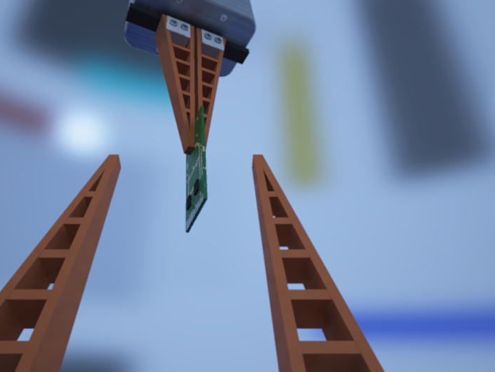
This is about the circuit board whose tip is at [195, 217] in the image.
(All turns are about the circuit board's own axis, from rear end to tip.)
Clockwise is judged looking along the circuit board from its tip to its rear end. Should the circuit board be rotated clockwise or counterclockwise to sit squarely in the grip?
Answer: Clockwise
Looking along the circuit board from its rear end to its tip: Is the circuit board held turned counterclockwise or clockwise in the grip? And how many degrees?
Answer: Clockwise, 6.8°
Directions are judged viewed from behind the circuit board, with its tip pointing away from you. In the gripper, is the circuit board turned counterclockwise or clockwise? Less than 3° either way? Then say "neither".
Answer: Clockwise
